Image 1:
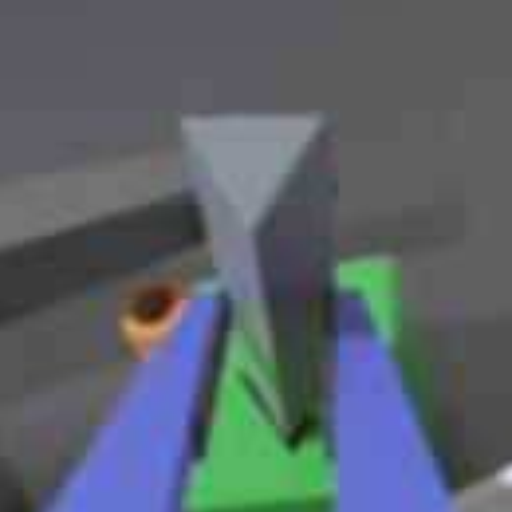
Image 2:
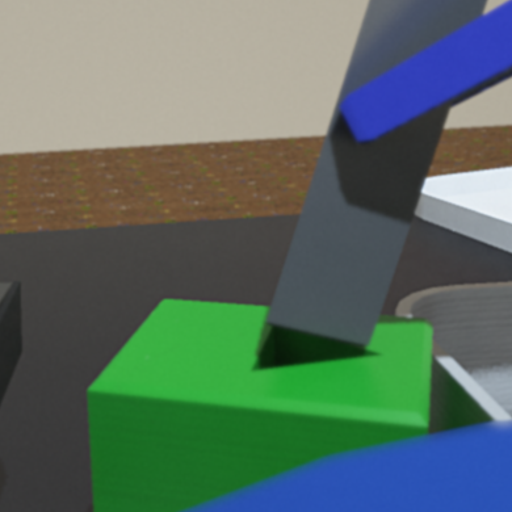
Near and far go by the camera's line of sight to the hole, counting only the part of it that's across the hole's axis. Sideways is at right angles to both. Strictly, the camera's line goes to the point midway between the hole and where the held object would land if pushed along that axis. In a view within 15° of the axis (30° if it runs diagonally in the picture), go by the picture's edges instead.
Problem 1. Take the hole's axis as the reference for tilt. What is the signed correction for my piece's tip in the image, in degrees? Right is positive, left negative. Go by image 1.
5°
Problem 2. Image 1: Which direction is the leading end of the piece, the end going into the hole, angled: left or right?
left
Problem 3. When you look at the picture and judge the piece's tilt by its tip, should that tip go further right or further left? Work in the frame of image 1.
The tip should go further right.
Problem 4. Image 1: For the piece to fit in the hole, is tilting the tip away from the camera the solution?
No
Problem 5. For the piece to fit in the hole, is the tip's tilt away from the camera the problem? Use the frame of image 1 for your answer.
Yes
